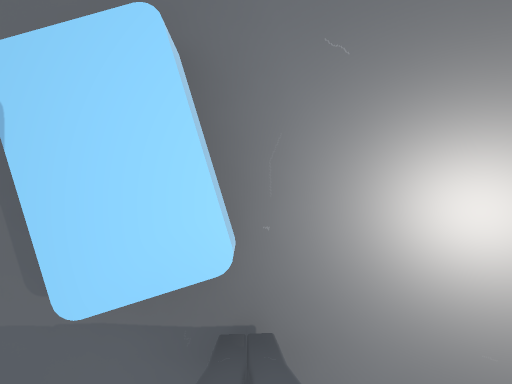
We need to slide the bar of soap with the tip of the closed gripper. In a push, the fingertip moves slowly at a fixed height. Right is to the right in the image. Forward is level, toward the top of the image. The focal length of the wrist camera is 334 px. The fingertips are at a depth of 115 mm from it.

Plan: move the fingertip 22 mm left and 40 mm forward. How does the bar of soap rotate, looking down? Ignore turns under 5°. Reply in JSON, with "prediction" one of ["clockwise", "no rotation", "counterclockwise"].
{"prediction": "no rotation"}

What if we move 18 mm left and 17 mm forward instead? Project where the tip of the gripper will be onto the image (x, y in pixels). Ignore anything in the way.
(193, 315)
